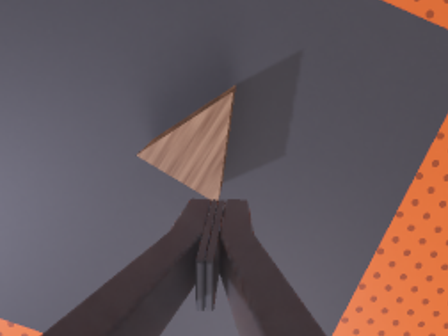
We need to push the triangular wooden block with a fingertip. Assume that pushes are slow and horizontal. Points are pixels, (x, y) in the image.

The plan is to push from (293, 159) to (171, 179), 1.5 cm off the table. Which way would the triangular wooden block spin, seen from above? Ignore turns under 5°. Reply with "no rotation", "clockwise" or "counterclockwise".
clockwise

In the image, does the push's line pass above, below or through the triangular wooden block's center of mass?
Below it

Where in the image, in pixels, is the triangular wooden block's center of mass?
(199, 143)

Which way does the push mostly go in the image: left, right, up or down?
left
